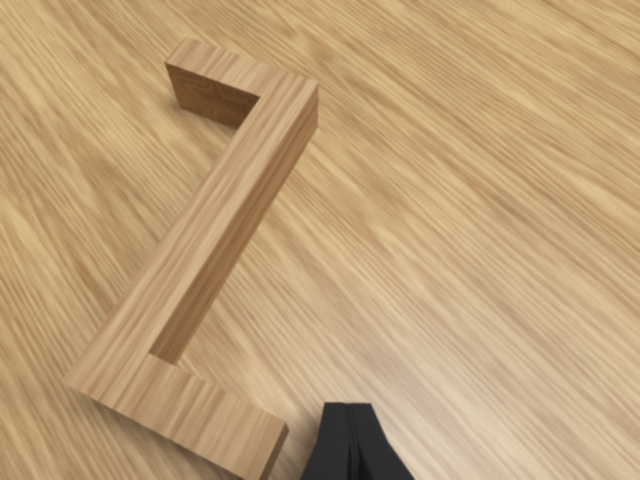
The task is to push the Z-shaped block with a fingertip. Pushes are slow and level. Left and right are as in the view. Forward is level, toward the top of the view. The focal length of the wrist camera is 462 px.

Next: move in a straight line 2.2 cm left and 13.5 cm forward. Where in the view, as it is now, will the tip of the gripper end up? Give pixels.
[286, 98]

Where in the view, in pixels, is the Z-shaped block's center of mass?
[219, 224]

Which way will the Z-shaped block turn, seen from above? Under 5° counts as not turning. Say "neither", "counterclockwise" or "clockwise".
counterclockwise
